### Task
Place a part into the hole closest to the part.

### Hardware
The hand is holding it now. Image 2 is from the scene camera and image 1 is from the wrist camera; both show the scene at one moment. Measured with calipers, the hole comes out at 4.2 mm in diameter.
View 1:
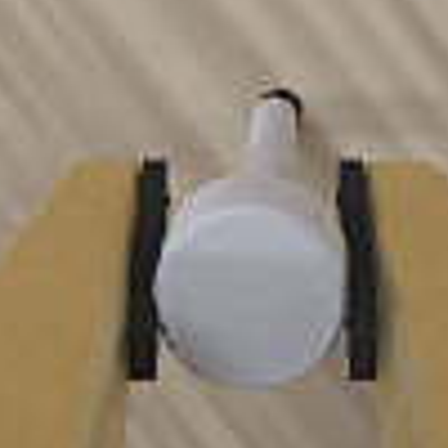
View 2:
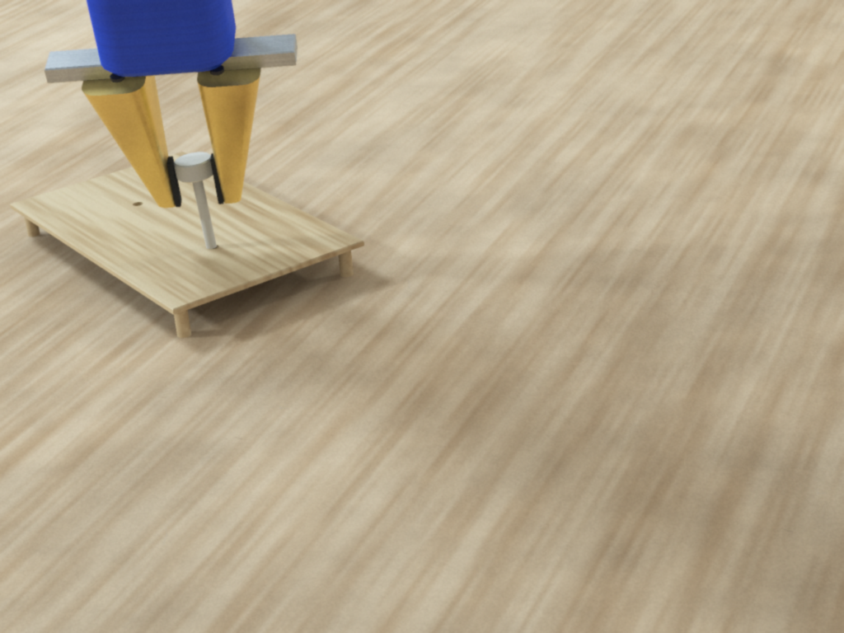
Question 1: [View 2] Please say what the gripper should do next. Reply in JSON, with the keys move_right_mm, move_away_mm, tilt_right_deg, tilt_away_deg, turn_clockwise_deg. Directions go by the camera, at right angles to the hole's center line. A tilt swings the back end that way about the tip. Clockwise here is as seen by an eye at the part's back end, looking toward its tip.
{"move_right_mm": 0.6, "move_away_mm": 0.5, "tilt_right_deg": 4, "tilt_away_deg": 0, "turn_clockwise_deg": 0}
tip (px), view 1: [275, 117]
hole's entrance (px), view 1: [280, 110]
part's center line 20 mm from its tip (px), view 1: [262, 209]
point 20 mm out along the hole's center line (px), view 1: [284, 200]
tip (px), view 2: [211, 246]
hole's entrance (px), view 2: [213, 246]
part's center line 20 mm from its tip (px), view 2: [201, 197]
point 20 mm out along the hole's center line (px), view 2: [206, 197]
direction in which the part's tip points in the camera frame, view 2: [0.14, 0.89, 0.44]
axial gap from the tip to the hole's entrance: 0.3 mm
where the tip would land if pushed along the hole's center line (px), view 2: [211, 247]
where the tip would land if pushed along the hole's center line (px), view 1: [275, 116]
